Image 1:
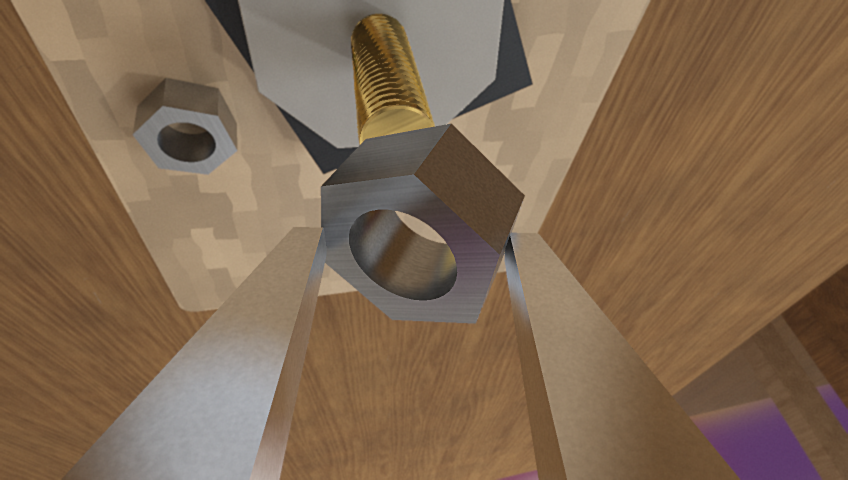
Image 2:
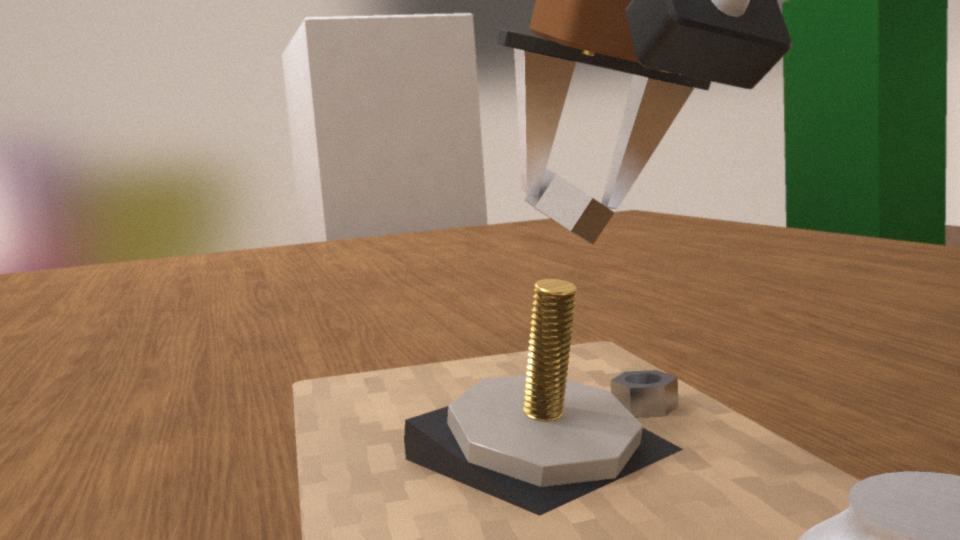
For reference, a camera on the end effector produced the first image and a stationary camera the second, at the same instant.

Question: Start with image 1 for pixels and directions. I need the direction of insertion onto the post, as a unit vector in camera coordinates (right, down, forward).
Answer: [-0.14, -0.67, 0.73]
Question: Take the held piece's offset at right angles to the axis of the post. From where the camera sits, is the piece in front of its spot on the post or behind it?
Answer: in front
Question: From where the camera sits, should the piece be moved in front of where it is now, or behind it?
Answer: behind
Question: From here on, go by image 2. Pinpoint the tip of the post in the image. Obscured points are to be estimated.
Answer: [556, 285]
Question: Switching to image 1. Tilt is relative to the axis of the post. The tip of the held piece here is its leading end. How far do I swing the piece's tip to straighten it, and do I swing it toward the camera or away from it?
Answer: 6°, toward the camera
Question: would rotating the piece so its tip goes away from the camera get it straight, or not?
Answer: no
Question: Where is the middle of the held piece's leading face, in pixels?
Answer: [436, 202]
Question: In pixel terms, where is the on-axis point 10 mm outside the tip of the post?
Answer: [402, 164]
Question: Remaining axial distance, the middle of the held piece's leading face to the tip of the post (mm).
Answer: 31.6 mm
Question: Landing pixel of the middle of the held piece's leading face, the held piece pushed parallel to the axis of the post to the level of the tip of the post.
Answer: [415, 123]
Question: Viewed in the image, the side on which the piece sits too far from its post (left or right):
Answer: Right
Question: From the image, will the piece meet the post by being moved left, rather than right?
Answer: Yes
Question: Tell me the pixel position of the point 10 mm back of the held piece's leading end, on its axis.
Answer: [416, 233]
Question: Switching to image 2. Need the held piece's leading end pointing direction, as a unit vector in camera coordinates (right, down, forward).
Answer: [-0.54, 0.83, 0.12]
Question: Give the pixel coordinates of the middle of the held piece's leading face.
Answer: [558, 222]
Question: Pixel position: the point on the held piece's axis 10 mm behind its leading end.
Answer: [570, 203]
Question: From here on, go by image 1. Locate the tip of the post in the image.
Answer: [398, 141]
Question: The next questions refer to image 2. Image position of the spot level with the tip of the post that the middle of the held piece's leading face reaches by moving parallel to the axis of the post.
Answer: [551, 289]
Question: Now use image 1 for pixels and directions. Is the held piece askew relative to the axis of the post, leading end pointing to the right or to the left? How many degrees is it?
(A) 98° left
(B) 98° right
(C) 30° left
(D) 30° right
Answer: D
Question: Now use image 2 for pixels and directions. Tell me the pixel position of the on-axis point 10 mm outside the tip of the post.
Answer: [558, 264]
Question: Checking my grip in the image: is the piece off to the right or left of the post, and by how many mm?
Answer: Left, 2.0 mm
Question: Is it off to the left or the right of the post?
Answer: left
